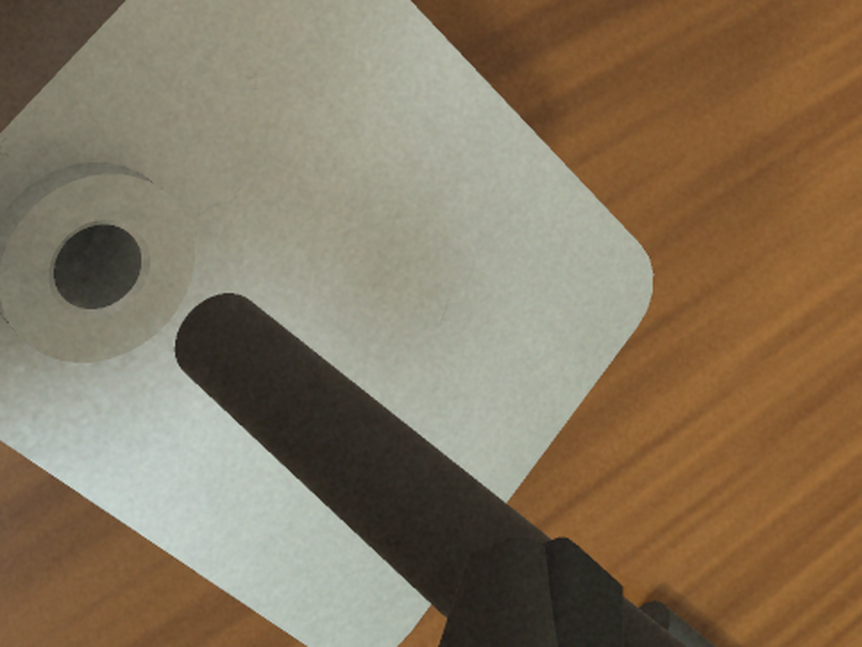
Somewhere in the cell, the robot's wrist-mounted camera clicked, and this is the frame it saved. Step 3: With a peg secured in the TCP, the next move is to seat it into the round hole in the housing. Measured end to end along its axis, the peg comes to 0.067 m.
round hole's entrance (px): (100, 268)
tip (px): (218, 337)
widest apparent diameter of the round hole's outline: 93 px
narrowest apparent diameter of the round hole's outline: 79 px
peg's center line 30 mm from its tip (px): (401, 494)
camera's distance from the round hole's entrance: 15.8 cm
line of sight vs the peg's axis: 35.4°
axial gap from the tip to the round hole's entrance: 21.8 mm
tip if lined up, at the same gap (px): (178, 341)
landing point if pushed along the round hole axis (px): (136, 265)
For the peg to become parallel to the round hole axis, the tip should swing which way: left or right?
right
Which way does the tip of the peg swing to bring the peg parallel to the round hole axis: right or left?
right
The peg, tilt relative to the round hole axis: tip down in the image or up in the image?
up
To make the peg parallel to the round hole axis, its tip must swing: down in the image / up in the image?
down
